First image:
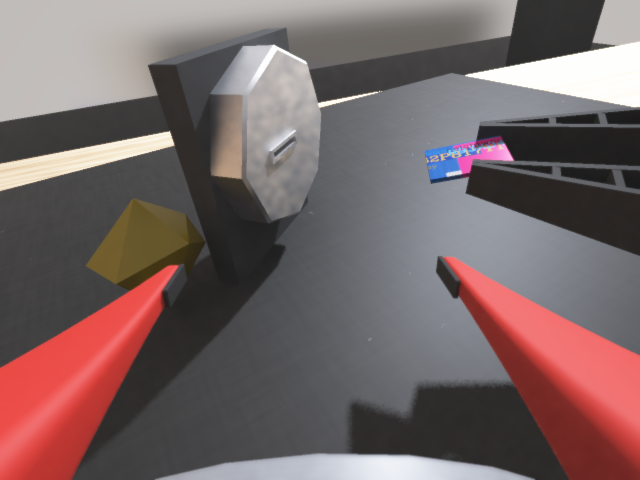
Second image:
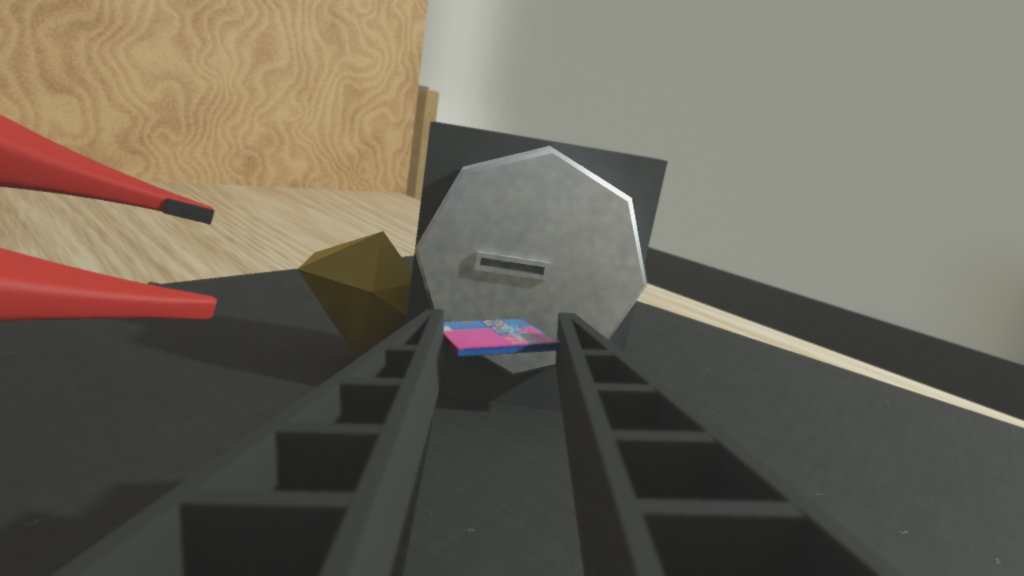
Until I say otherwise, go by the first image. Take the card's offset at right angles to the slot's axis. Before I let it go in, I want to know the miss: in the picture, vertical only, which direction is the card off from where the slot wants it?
Down
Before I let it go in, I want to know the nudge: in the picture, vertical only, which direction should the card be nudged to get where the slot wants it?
Up
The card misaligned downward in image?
Yes
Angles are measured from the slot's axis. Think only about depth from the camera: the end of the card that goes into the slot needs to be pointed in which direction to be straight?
Away from the camera
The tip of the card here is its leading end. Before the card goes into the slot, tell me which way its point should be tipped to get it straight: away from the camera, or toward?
Away
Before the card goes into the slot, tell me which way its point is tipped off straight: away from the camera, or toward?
Toward
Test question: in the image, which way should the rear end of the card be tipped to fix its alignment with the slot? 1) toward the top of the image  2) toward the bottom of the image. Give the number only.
2
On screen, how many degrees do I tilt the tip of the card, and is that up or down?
16°, up
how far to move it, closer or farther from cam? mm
farther, 10 mm
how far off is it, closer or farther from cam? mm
closer, 10 mm
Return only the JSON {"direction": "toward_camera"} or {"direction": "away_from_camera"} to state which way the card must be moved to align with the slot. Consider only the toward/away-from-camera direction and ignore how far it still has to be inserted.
{"direction": "away_from_camera"}
